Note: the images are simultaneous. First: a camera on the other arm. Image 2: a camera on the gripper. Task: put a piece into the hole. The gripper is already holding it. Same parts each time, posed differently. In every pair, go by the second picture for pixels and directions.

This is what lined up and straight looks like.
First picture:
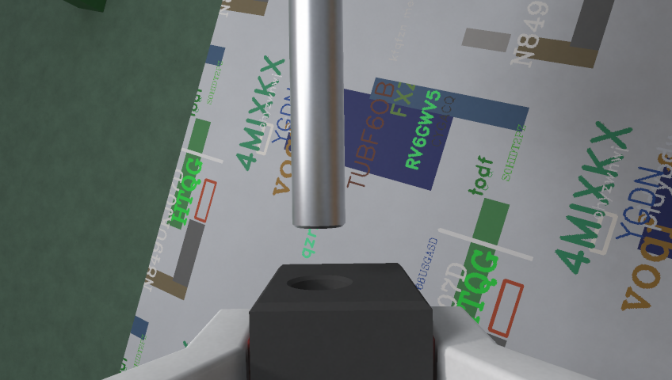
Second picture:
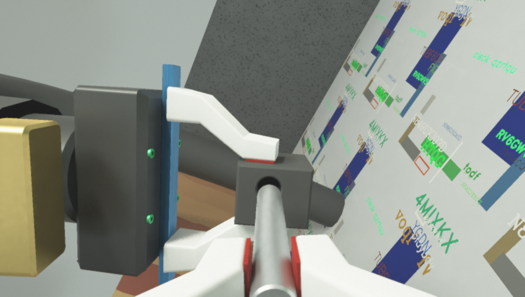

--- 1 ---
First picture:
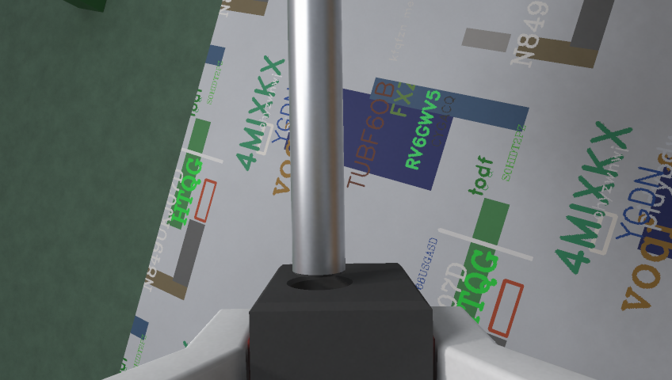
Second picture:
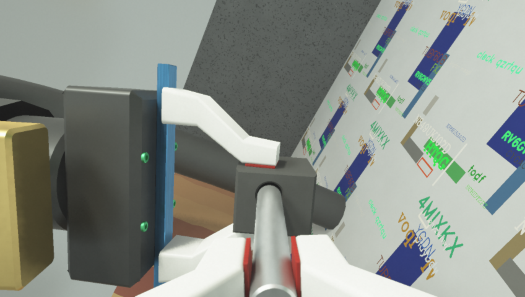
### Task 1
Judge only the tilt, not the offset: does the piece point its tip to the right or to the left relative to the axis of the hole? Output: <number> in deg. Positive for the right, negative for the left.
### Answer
0
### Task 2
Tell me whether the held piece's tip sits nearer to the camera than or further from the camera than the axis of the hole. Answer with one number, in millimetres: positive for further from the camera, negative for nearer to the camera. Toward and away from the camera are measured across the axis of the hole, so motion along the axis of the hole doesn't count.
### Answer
-0.1
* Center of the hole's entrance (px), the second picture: (269, 195)
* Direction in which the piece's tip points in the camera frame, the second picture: [0.01, -0.17, 0.99]
